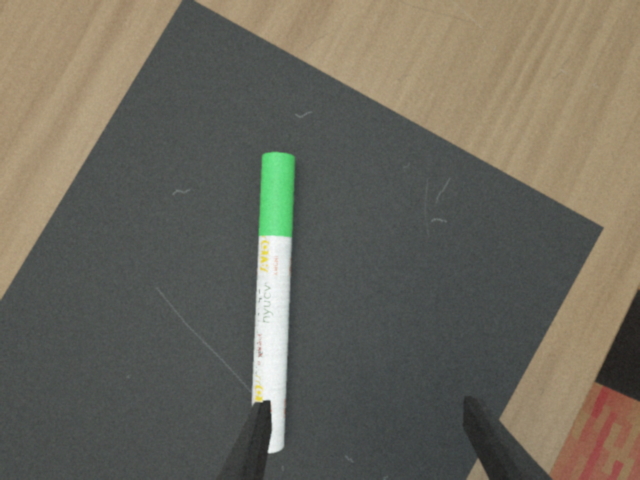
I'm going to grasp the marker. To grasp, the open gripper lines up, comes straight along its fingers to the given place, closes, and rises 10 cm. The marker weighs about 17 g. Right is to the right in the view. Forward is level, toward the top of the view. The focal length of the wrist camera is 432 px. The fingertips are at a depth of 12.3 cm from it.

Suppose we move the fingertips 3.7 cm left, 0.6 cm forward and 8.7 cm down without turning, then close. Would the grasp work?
Yes.

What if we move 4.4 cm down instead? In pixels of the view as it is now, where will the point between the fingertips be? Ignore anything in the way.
(356, 373)

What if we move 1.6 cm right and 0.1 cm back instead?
(424, 417)

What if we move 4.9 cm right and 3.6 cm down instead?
(491, 379)

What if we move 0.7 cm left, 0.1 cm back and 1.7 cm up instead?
(345, 438)

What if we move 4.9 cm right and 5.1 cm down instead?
(477, 369)

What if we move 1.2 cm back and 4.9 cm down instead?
(355, 401)

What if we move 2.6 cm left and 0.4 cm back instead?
(275, 425)
